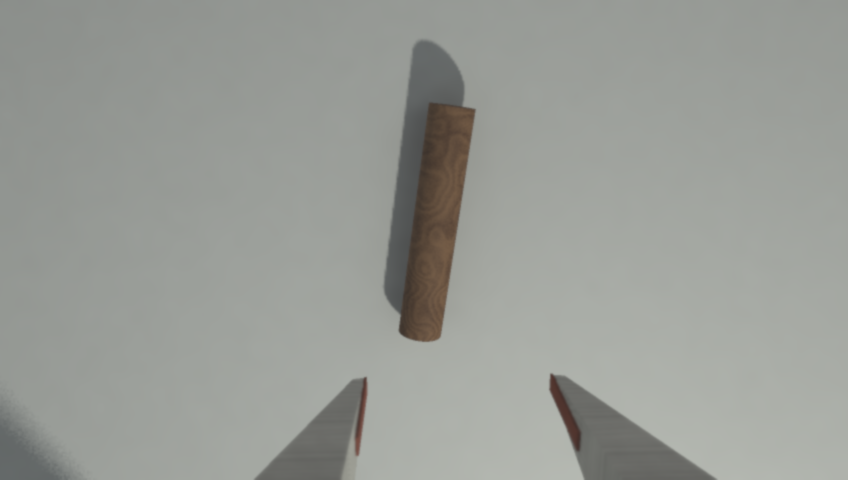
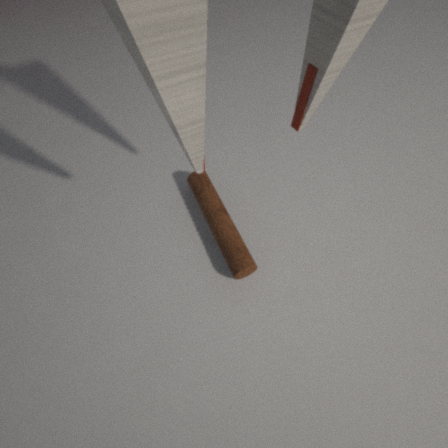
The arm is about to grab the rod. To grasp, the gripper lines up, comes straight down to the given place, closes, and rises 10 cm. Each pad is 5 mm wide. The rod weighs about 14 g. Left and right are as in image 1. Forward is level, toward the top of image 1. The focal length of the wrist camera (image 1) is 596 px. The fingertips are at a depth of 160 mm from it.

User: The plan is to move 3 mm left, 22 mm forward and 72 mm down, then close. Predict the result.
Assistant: The fingers miss it, and close on air.

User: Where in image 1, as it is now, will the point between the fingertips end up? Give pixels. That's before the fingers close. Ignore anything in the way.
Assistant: (436, 235)
